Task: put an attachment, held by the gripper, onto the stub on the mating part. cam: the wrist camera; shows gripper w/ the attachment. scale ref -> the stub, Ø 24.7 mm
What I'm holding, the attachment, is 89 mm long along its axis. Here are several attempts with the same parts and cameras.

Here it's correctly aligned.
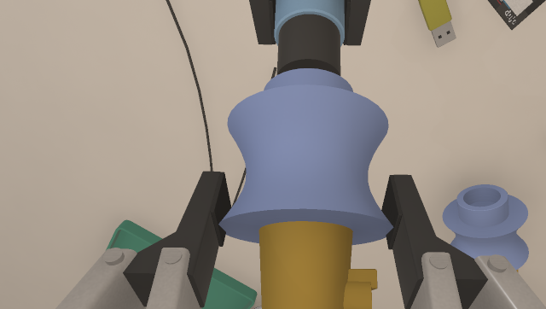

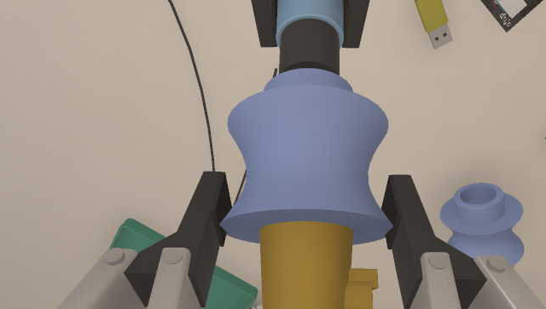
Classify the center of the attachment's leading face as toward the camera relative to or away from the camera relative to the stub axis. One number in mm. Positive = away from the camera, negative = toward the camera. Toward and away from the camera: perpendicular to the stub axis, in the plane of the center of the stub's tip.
-5.4
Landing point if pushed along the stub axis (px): (308, 73)

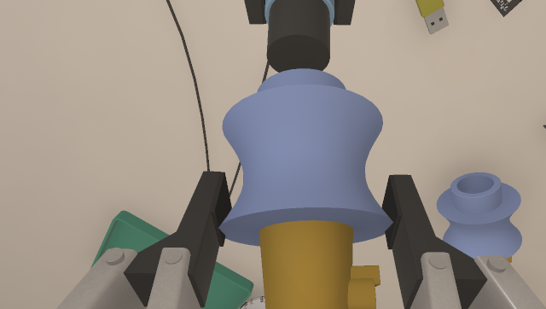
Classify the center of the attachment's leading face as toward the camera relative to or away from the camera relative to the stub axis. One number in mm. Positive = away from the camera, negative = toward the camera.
1.3
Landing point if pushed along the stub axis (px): (302, 60)

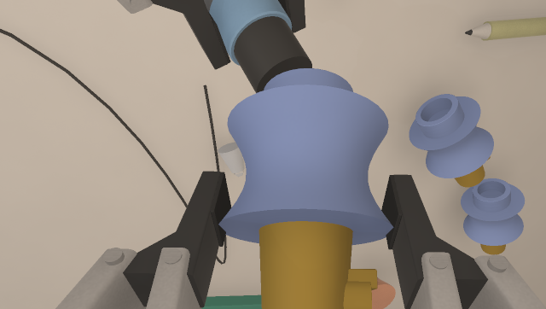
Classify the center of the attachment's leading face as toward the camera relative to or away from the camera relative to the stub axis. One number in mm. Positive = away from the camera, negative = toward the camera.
-1.4
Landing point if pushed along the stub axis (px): (293, 72)

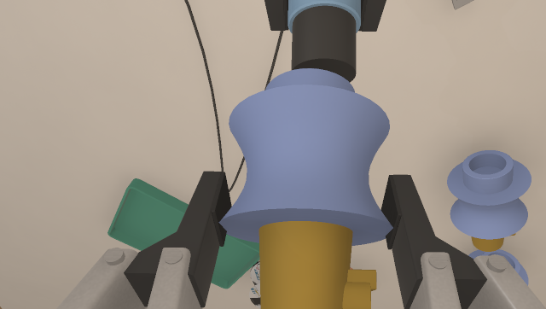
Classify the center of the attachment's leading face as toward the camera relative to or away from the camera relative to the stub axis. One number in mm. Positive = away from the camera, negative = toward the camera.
0.2
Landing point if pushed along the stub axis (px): (310, 75)

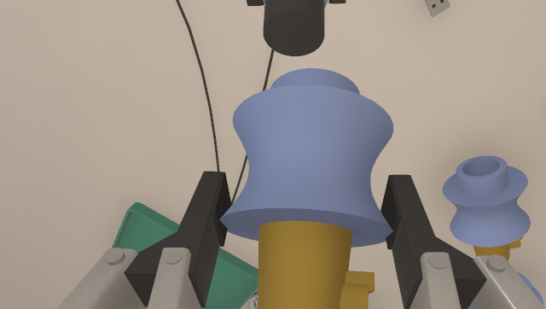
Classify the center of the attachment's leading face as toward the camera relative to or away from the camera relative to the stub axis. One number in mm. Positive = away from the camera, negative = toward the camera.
-0.3
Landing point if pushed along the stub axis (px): (315, 35)
